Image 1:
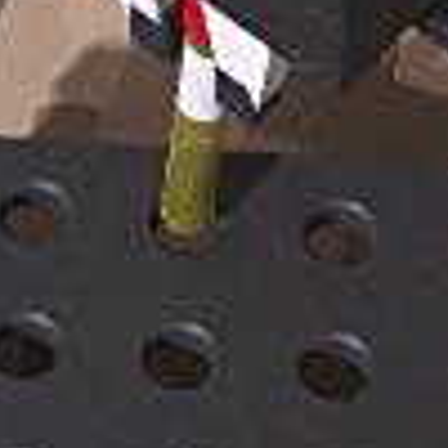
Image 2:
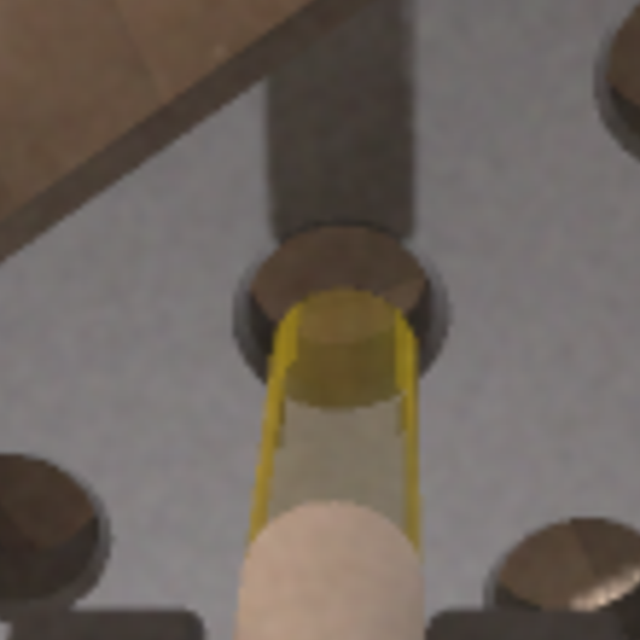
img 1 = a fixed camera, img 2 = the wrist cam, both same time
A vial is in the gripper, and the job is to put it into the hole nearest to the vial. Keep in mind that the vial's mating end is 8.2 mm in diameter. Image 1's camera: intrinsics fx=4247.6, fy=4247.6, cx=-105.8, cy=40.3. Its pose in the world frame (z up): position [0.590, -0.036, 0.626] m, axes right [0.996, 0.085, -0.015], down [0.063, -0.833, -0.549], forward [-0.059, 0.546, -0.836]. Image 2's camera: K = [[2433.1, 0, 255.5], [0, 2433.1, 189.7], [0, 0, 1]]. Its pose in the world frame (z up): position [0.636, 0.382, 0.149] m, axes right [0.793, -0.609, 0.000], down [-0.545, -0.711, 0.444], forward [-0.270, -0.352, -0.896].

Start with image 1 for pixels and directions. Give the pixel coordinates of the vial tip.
(185, 217)
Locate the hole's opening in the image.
(187, 222)
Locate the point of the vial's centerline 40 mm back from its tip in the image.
(210, 55)
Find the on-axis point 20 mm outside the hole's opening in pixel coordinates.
(192, 158)
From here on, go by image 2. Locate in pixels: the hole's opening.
(340, 316)
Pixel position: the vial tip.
(345, 349)
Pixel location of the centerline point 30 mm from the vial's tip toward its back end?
(331, 594)
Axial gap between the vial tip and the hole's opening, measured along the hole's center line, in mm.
2.6 mm
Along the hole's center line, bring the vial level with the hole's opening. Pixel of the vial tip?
(343, 326)
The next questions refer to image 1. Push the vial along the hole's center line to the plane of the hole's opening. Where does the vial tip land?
(185, 226)
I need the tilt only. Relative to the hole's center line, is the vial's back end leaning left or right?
right
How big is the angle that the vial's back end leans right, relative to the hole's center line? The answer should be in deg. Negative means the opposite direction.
+3
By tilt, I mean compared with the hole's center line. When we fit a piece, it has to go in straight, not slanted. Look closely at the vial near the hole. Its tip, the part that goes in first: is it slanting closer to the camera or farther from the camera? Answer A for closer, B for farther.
A
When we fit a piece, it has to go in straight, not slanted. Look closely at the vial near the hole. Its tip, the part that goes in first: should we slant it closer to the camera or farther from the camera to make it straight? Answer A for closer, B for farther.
B
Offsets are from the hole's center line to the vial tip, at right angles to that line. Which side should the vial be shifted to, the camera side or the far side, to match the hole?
The far side, 0.6 mm.
